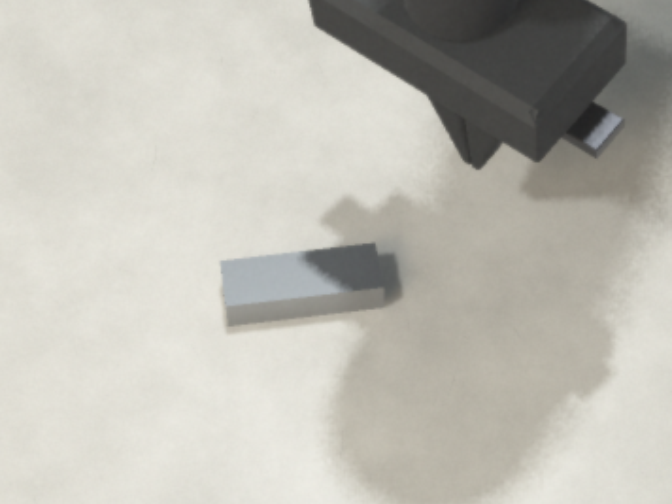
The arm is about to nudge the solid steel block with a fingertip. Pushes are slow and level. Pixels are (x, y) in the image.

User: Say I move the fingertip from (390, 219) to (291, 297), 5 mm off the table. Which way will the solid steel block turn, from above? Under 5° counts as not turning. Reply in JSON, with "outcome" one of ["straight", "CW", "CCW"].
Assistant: {"outcome": "CW"}
